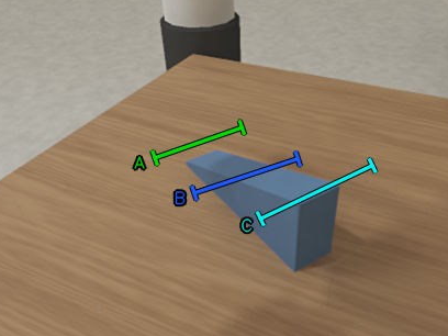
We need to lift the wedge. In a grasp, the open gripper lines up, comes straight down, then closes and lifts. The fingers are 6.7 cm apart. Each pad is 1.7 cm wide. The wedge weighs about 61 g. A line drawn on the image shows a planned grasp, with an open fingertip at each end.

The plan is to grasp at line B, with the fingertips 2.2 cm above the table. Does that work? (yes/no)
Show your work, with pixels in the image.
Open fingertips: (194, 193) and (297, 158)
Way in: clear.
The fingers overlap it by 0.6 cm from their tips.
Width at the pads: 2.5 cm
Once gripped, the pads press on it about 10° from head-on.
Weight: about 61 g
Center of mass: (266, 198), 1.5 cm horizontally from the middle of where it's gripped
The pads can hold that.
Answer: yes
